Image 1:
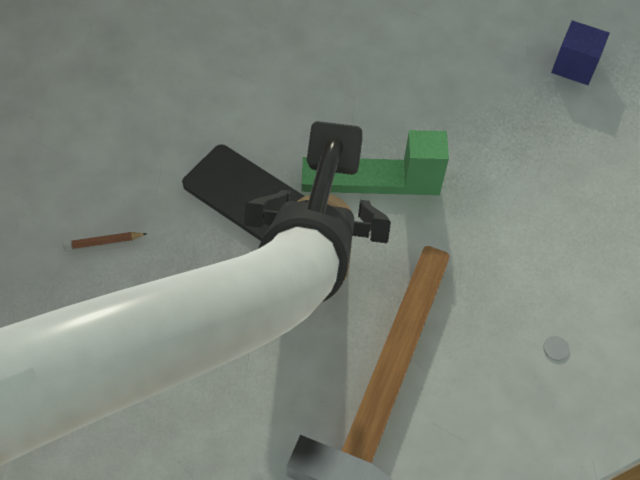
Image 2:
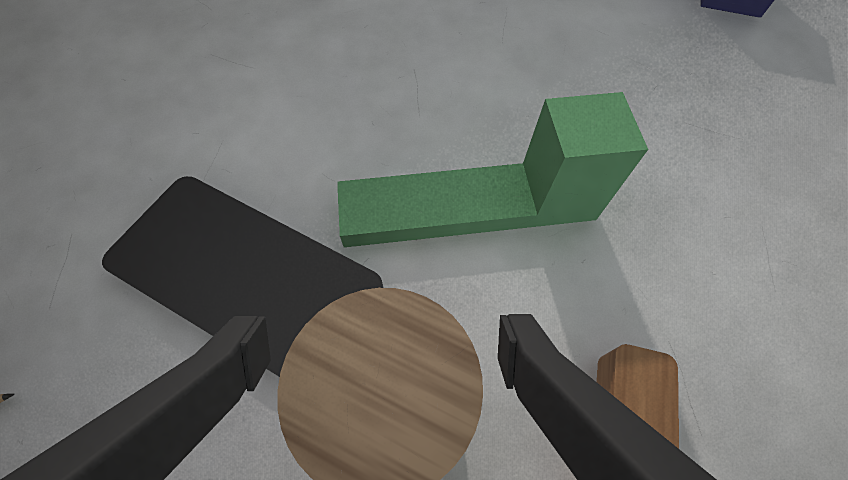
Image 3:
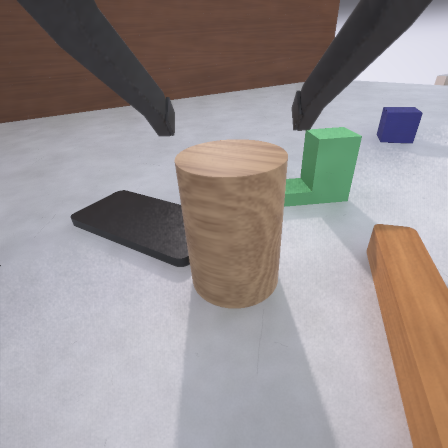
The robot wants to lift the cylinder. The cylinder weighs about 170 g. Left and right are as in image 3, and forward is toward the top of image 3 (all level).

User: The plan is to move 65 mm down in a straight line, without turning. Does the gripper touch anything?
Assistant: Yes.
